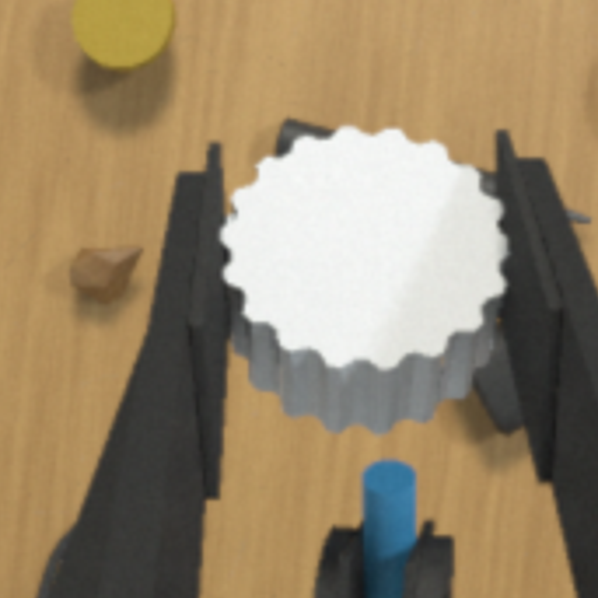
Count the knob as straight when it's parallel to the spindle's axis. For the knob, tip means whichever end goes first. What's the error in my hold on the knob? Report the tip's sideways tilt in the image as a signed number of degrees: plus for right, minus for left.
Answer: -3°
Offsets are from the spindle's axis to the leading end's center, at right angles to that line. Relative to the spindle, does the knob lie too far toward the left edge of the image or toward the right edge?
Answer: It lies too far toward the left edge.
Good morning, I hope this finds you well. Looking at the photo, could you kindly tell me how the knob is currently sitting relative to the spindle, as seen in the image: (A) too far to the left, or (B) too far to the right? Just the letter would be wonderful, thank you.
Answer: A
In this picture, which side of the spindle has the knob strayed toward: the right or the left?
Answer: It has strayed toward the left.
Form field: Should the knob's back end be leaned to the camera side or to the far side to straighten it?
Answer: The back end should be leaned 26° to the far side.
